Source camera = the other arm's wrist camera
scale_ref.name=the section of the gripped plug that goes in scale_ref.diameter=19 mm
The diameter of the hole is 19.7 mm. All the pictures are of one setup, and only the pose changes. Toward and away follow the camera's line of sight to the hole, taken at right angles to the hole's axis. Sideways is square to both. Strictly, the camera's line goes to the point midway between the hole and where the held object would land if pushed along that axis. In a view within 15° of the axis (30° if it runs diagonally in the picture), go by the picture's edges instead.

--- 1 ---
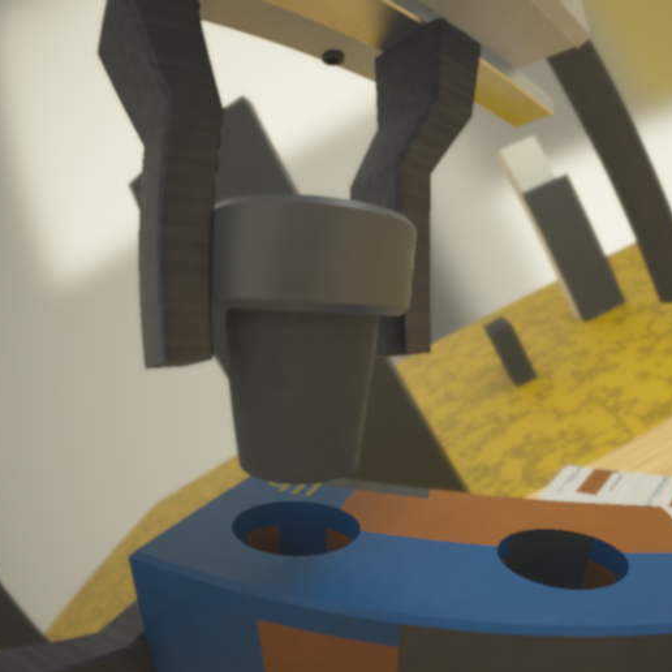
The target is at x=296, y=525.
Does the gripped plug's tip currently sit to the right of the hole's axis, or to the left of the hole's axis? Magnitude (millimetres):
right, 0.4 mm
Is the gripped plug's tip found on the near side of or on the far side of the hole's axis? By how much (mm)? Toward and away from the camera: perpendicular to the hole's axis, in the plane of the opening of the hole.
near side, 5.8 mm
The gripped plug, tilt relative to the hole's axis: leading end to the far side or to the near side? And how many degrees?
far side, 3°

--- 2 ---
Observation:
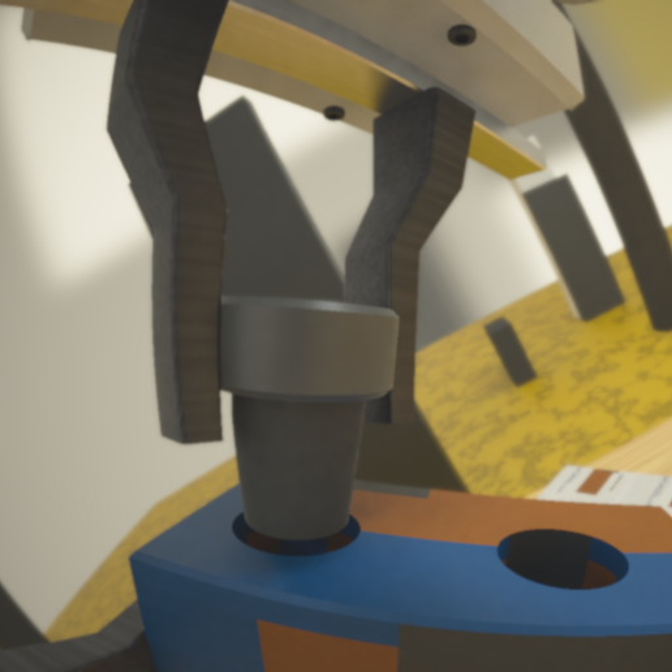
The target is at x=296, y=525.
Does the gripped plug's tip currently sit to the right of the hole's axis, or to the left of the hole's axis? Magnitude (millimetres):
right, 0.1 mm
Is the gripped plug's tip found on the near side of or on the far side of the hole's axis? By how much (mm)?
far side, 0.3 mm
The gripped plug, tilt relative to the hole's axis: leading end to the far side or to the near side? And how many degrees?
0°

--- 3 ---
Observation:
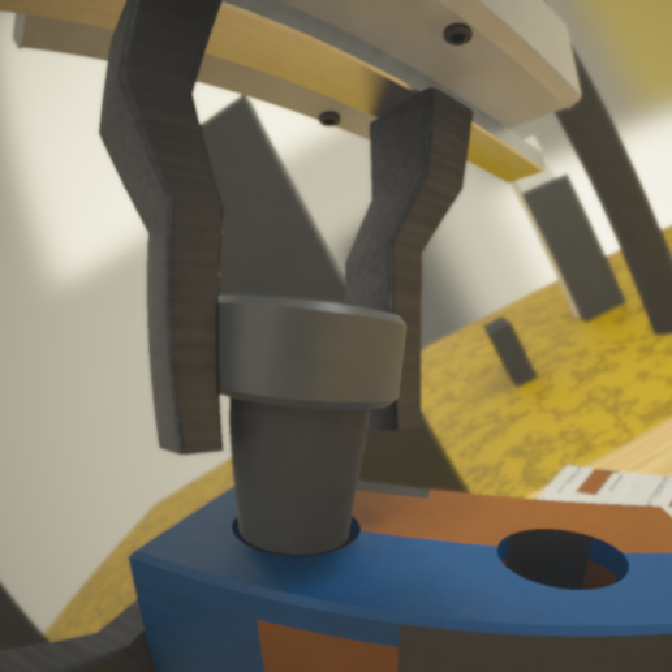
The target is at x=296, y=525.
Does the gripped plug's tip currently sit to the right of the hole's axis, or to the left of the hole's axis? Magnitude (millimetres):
left, 0.3 mm
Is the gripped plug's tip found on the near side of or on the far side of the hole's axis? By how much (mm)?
near side, 3.3 mm
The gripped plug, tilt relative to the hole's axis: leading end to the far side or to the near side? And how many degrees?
near side, 2°

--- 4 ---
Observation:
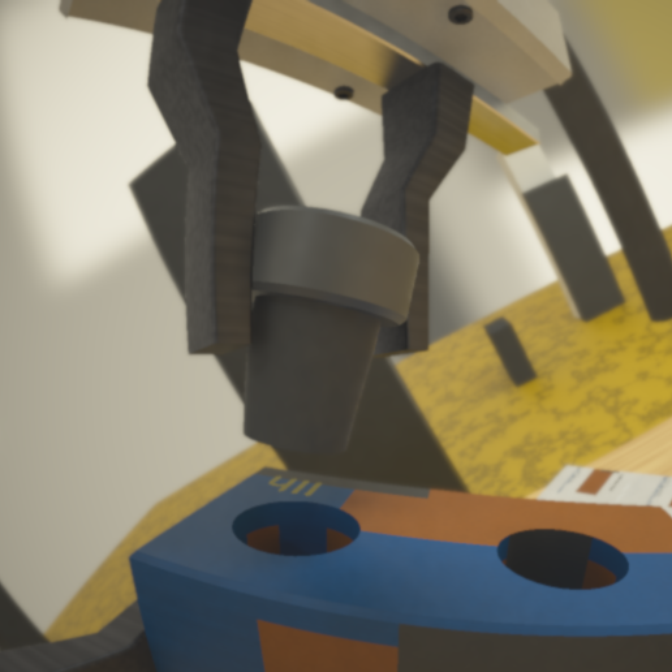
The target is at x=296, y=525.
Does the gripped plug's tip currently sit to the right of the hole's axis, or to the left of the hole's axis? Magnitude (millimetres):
left, 0.2 mm
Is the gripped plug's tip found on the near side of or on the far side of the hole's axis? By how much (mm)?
far side, 3.0 mm
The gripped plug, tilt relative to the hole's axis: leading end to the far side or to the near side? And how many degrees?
near side, 4°

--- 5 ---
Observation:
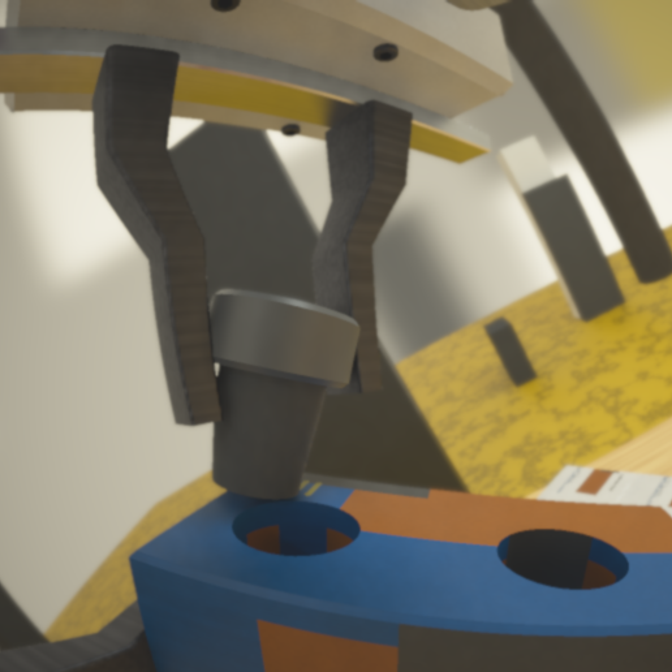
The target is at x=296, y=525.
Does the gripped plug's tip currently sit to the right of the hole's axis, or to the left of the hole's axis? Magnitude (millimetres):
left, 6.5 mm
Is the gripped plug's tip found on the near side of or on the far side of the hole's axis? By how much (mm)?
far side, 13.8 mm
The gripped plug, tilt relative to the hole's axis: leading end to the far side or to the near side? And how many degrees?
near side, 5°

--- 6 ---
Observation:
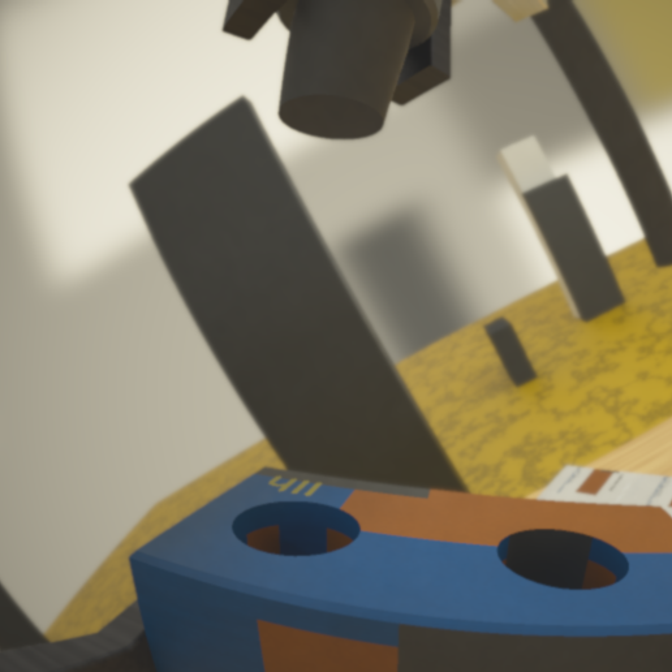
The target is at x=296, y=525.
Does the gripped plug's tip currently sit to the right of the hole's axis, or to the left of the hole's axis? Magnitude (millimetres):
0.0 mm
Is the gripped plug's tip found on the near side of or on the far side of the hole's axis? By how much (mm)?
0.0 mm
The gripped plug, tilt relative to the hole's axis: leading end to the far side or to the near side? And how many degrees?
0°

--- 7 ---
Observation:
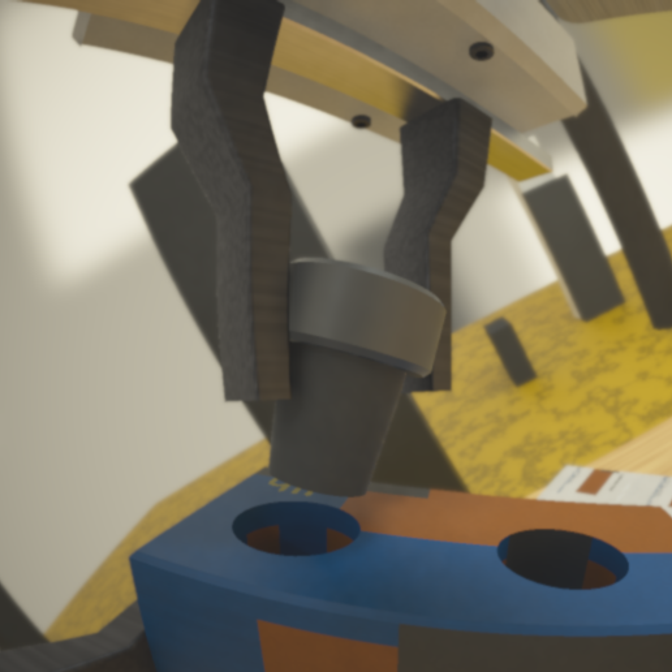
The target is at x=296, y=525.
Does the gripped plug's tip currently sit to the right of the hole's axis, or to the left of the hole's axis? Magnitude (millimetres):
right, 3.3 mm
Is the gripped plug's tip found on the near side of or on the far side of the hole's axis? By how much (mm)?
far side, 4.0 mm
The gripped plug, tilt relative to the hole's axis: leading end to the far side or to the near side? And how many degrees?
near side, 7°

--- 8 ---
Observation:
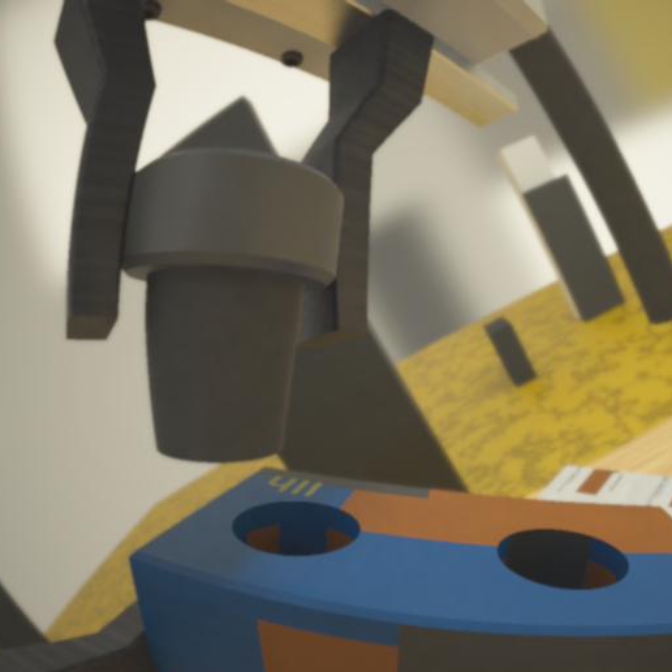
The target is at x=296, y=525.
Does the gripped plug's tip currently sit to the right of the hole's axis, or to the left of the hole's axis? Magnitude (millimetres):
left, 10.3 mm
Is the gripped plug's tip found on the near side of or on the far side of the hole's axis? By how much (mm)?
near side, 9.0 mm
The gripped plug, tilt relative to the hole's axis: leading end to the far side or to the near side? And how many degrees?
near side, 2°
